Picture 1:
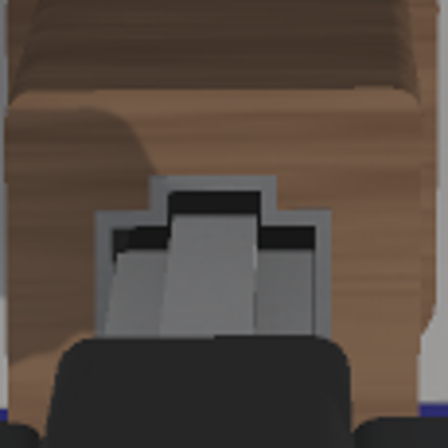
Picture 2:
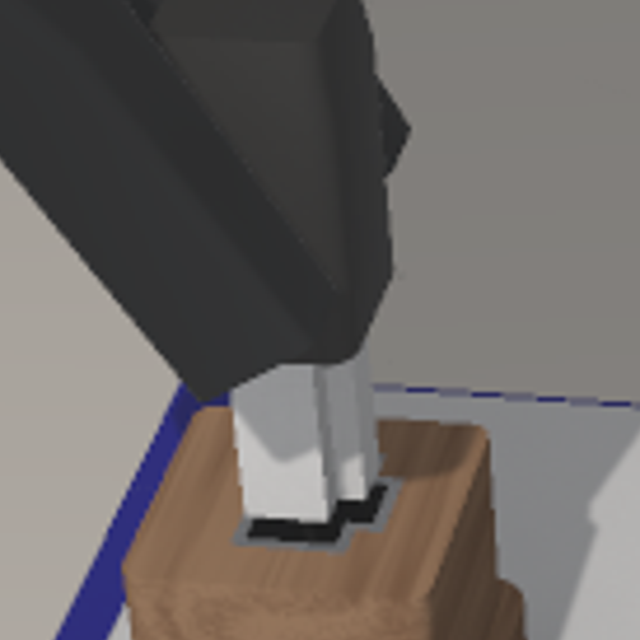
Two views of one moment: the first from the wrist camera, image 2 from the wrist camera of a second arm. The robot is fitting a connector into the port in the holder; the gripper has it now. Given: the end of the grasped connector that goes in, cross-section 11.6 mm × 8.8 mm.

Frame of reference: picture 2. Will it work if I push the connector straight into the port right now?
Yes. It's lined up and straight, so guide it straight in.

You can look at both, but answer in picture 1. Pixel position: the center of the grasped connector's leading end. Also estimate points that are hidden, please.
(215, 301)

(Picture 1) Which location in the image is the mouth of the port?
(213, 282)

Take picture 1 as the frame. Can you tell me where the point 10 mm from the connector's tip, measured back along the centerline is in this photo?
(208, 400)

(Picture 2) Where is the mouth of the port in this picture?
(309, 499)

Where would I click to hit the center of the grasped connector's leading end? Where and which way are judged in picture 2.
(304, 480)

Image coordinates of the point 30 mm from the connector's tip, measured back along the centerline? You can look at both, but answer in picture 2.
(266, 133)

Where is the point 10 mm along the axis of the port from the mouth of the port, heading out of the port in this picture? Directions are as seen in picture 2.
(297, 389)

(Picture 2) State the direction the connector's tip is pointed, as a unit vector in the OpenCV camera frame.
[0.02, 0.74, 0.67]

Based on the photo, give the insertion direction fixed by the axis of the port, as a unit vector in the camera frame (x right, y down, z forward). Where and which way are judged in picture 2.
[0.02, 0.74, 0.67]

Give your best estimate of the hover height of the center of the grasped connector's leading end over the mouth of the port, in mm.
2 mm

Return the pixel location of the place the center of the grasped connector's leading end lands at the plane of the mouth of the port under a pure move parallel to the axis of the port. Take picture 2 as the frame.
(306, 500)

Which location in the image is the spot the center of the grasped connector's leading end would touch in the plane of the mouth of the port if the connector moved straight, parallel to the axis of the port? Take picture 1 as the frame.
(216, 285)
